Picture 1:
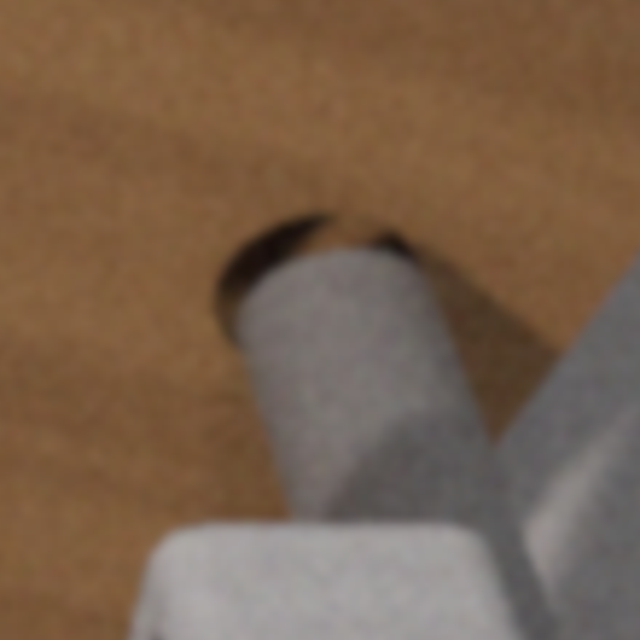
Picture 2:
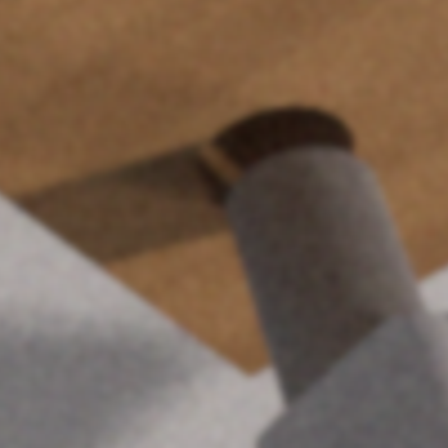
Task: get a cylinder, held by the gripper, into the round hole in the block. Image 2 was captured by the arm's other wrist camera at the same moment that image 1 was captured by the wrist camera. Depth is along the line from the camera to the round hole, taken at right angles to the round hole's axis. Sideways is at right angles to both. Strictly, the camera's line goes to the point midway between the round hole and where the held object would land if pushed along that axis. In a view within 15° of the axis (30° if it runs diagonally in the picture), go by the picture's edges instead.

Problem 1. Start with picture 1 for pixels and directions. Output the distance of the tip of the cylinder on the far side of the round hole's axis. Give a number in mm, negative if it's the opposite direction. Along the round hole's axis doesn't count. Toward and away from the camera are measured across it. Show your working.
Picture 1: tip at (332, 307), round hole at (316, 290)
Picture 2: tip at (299, 193), round hole at (274, 161)
Let g be the gap along the axis, d the offset away from picture 1's camera, and s the offset to the right in picture 1
s ≈ 0.3 mm
In picture 1 it looks 0.7 mm out along the axis: 0.71 g + 0.71 d = 0.7
In picture 2 it looks 1.6 mm out along the axis: 0.78 g - 0.29 d + 0.56 s = 1.6
Solving: g = 1.6 mm, d = -0.6 mm
Answer: -0.6

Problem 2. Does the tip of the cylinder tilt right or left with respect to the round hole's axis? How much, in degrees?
Right, 2 deg

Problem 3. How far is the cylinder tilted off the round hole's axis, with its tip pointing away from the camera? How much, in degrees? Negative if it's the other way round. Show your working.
Tip at (332, 307)
10 mm back along its center line: (412, 549)
If it were straight, that would be at (419, 532)
The difference has a component of 15.2 px away from the camera
At about 22.37 px/mm, that's 15.2 / 22.37 = 0.7 mm
Its back end leans asin(0.7 / 10) = 4° that way, so its tip points towards the camera
Answer: -4

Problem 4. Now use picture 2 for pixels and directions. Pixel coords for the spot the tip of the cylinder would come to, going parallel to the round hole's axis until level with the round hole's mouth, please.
(287, 165)

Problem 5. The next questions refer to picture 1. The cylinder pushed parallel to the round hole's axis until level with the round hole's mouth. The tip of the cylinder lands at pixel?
(319, 274)

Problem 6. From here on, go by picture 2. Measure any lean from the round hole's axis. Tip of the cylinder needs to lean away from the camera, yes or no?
No
